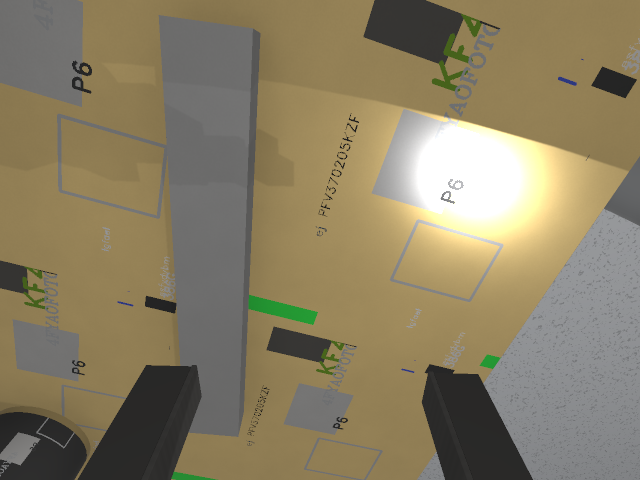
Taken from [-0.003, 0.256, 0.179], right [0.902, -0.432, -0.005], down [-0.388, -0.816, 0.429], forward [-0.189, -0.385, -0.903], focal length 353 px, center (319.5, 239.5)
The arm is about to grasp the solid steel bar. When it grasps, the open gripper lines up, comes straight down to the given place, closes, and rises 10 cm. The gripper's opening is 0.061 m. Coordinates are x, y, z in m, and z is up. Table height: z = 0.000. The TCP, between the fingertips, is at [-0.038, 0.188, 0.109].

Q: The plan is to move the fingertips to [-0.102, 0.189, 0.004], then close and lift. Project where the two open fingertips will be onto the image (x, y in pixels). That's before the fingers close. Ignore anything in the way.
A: [163, 269] and [270, 272]

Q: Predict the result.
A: It's held firmly, and lifts cleanly.
